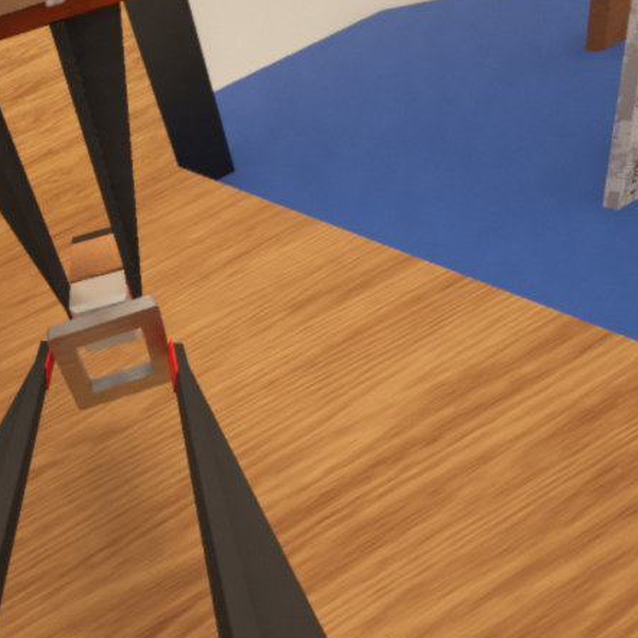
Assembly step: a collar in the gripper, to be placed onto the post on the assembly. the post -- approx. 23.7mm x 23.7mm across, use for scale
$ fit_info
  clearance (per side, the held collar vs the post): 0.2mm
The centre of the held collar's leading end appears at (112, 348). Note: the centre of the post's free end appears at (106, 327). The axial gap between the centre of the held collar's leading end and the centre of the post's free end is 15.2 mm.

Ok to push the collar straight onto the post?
Not yet. Tilt the collar's rear end 8° left and 6° to the near side, pivoting on its leading end. Move the collar 1.9 mm left and 0.7 mm to the far side. Then push it straight on.

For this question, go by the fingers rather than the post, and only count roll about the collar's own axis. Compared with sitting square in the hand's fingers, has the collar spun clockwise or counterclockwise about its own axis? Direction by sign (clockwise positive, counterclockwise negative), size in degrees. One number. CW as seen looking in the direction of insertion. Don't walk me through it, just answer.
-15

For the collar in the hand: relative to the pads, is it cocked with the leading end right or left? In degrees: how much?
Left, 11°

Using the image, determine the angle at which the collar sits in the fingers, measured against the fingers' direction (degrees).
14°

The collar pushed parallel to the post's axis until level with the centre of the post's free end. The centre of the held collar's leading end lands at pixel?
(111, 325)
